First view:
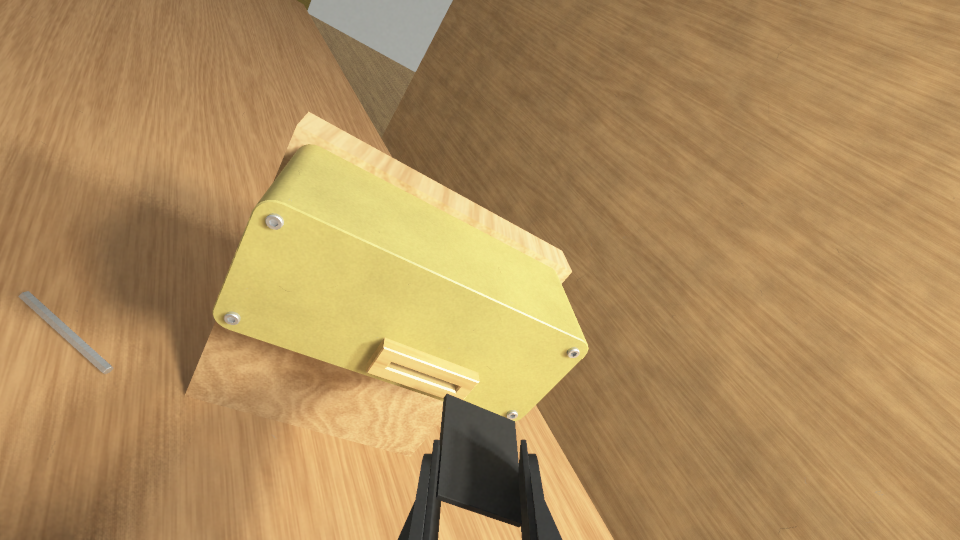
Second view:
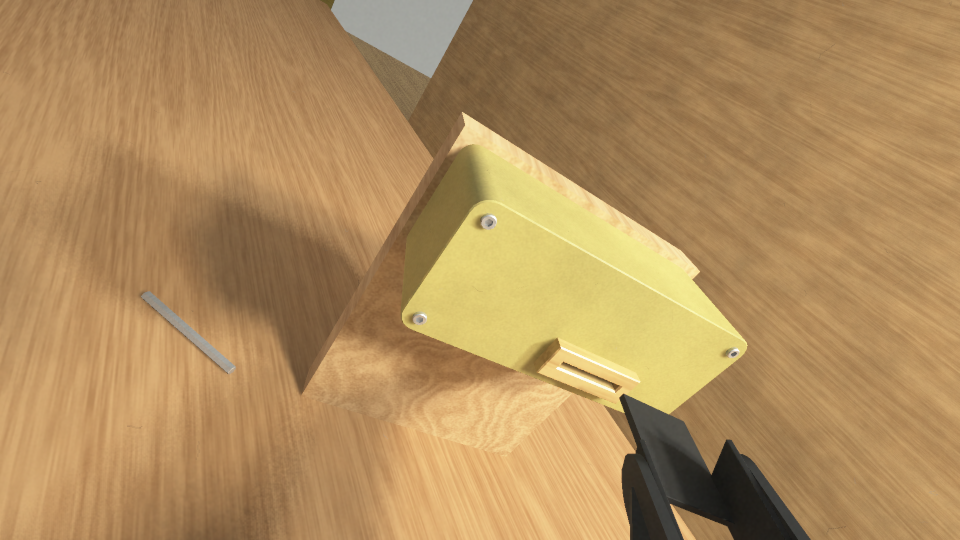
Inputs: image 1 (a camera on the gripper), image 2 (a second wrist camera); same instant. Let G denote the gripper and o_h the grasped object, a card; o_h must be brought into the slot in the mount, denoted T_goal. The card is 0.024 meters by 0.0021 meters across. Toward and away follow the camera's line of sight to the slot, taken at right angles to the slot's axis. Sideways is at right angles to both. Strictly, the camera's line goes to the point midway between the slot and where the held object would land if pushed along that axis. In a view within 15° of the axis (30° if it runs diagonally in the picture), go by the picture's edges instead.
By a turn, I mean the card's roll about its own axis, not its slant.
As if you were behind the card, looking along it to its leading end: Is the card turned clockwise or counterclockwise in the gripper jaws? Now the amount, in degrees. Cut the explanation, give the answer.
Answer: clockwise, 30 deg

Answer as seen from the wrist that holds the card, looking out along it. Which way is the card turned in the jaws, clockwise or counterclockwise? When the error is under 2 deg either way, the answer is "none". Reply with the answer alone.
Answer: clockwise

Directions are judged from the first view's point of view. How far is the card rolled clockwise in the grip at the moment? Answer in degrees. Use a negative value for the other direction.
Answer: 30
